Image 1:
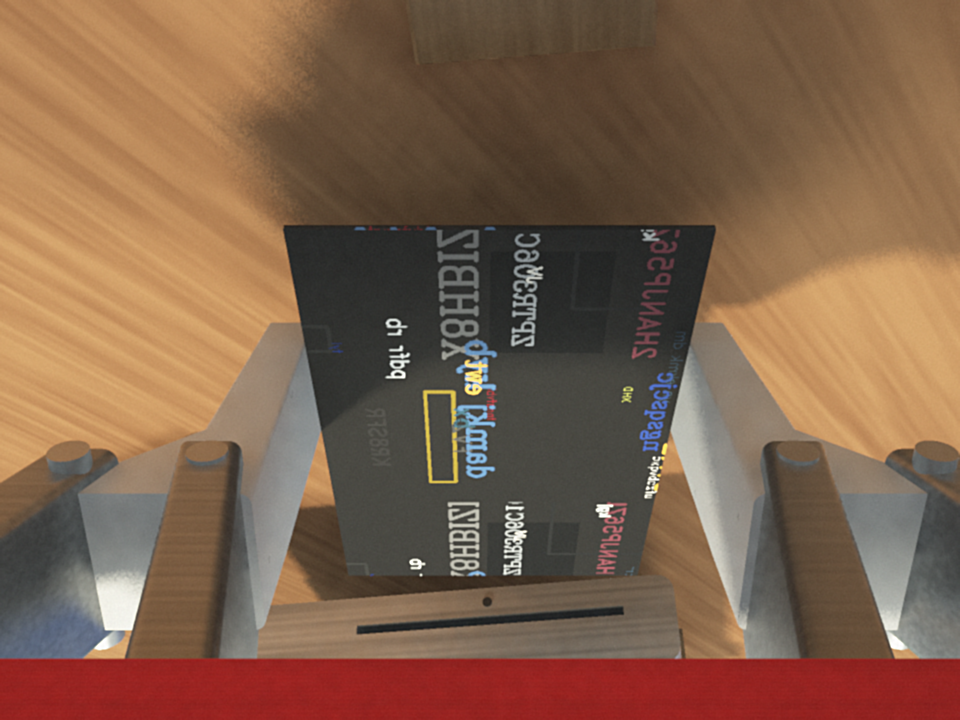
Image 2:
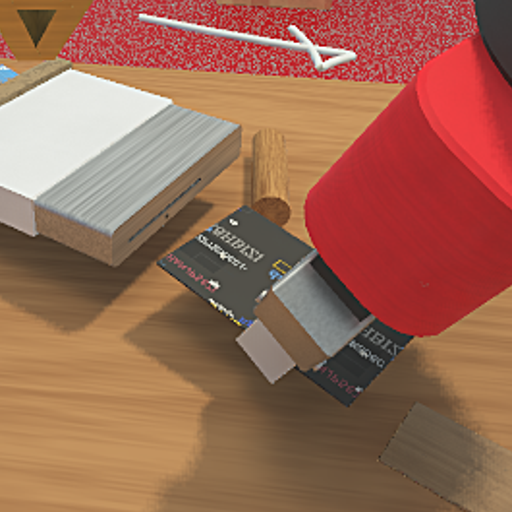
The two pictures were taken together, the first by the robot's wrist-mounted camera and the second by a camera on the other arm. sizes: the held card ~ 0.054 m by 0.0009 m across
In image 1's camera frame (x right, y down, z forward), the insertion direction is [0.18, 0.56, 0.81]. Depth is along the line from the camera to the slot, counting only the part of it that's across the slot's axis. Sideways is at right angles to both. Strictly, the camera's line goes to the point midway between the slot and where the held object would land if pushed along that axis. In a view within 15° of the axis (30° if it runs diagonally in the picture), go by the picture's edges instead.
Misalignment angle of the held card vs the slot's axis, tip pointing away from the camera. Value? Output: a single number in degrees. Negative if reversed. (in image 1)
-2
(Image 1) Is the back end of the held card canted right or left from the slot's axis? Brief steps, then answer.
Tip at [493, 574]
50 mm back along its center line: [496, 406]
If it were straight, that would be at [436, 441]
The difference has a component of 68.9 px right
At about 6.68 px/mm, that's 68.9 / 6.68 = 10.3 mm
Its back end leans asin(10.3 / 50) = 12° that way, so its tip points left
Answer: Right
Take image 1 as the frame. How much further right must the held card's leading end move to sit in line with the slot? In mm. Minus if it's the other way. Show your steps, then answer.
Tip at [493, 574], slot at [487, 620]
Gap along the axis ≈ 20.2 mm
Pushed straight in, it lands at [509, 613]
Its miss has a component of 22.9 px right
Scale that way ≈ 4.94 px/mm
Offset = 22.9 / 4.94 = 4.6 mm
Answer: -4.6
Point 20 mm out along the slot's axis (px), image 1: [469, 582]
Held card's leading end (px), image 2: [202, 232]
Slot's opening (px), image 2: [166, 208]
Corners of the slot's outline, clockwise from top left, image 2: [128, 239], [200, 177], [200, 180], [128, 243]
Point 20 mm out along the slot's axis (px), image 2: [208, 224]
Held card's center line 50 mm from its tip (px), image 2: [304, 302]
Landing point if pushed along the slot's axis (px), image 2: [160, 215]
